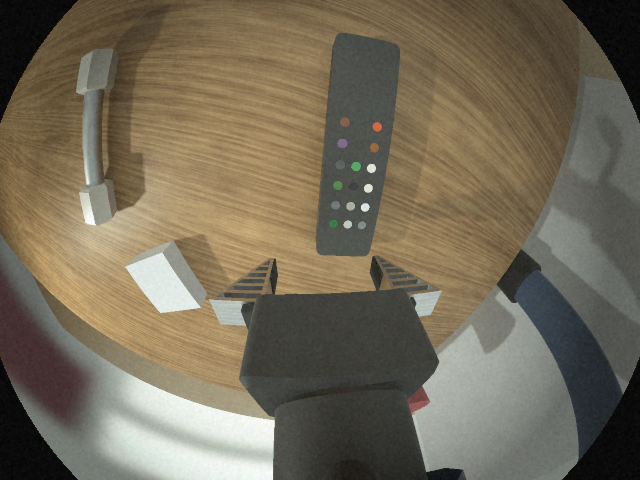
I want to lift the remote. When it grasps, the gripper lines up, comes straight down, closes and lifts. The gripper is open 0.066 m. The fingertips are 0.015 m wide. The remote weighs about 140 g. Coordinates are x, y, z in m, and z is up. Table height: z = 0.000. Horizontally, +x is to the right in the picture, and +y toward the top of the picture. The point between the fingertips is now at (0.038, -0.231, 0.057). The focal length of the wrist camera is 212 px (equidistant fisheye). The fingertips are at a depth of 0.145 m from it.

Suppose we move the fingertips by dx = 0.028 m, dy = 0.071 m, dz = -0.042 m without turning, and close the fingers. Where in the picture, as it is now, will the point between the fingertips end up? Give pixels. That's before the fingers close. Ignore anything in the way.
(359, 152)

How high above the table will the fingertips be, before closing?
0.015 m

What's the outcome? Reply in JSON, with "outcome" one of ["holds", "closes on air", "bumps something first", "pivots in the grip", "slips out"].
{"outcome": "holds"}
